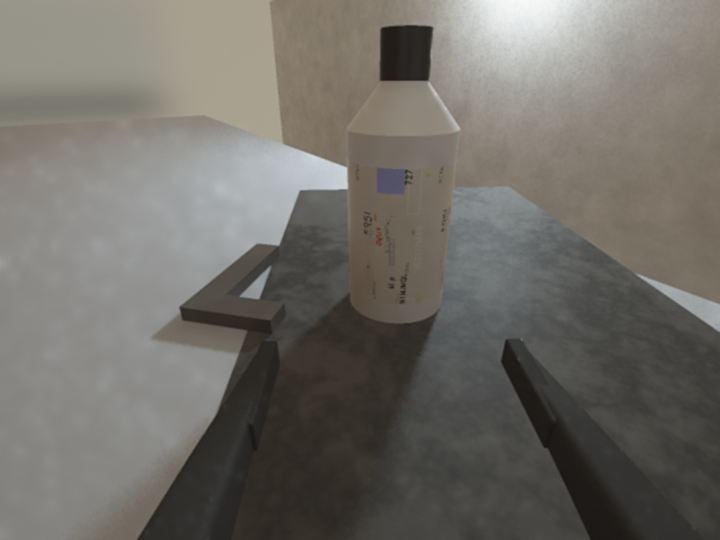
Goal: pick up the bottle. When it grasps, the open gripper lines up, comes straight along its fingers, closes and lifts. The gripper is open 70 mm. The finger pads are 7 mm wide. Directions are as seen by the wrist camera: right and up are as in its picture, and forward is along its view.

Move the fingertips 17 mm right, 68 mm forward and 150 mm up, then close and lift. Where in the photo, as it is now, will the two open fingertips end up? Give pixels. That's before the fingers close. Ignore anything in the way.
(342, 16) and (485, 15)

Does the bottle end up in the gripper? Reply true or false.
false

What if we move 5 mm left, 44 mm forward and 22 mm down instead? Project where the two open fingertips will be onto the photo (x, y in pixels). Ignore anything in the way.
(288, 381) and (451, 380)

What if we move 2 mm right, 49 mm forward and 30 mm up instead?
(308, 260) and (466, 259)

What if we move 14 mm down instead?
(279, 396) and (502, 393)
